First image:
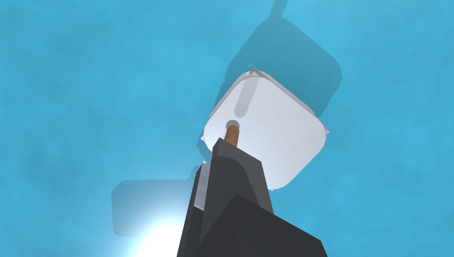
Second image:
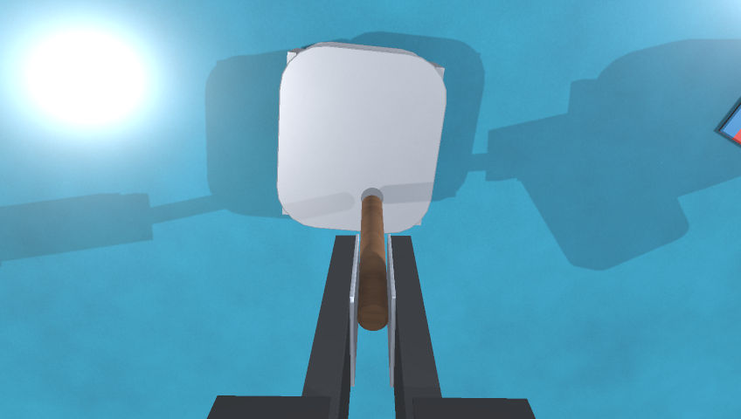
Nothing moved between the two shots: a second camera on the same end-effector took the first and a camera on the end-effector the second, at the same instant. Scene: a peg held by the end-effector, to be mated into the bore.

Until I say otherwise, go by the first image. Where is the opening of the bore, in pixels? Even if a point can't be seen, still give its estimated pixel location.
(232, 126)
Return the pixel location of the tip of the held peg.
(233, 130)
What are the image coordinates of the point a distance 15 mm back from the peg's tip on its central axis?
(231, 138)
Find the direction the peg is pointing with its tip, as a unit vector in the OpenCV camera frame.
[0.09, -0.29, 0.95]
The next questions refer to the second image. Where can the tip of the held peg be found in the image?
(371, 203)
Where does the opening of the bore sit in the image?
(372, 198)
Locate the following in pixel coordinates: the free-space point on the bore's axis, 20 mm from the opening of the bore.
(374, 219)
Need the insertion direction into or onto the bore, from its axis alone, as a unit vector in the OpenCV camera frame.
[-0.03, -0.38, 0.93]
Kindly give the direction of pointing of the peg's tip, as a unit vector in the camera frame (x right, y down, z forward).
[0.00, -0.40, 0.92]
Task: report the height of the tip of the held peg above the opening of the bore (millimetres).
7.7 mm
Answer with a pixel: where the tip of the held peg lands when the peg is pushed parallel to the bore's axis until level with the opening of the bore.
(371, 196)
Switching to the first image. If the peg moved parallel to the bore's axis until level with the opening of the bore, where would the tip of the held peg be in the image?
(234, 126)
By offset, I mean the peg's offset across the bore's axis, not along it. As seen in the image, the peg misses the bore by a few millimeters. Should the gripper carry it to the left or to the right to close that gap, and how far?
To the left, 0.8 mm
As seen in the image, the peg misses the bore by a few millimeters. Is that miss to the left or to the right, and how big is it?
To the right, 0.8 mm
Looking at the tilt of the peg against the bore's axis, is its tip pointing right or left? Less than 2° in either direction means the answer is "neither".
neither
